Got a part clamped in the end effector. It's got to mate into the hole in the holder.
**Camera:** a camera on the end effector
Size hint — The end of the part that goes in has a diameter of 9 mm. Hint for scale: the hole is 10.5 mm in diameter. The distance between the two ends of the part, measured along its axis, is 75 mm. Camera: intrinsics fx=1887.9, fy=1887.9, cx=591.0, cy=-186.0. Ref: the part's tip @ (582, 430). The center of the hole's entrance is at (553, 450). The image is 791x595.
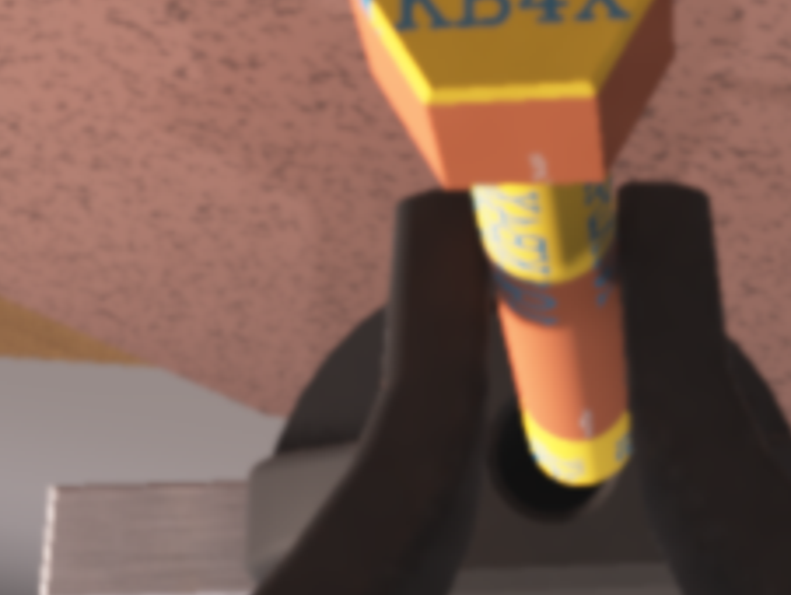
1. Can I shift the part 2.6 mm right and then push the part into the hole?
Not yet. That move goes the wrong way. Tilt the part's rear end 3 deg right and 10 deg down in the image, pivoting on its tip. Shift the part 2.6 mm left. Then push it straight in.
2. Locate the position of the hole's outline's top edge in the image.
(554, 391)
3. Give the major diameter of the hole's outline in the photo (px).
121
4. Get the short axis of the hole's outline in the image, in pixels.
115
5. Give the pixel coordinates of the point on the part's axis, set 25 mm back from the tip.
(565, 320)
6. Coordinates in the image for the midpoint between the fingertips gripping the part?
(553, 212)
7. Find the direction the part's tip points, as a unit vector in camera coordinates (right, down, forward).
[0.05, 0.59, 0.80]
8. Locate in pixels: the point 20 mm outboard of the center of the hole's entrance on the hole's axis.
(552, 413)
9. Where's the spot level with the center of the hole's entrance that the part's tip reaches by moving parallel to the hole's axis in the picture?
(582, 449)
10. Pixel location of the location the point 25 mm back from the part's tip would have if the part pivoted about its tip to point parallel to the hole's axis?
(585, 376)
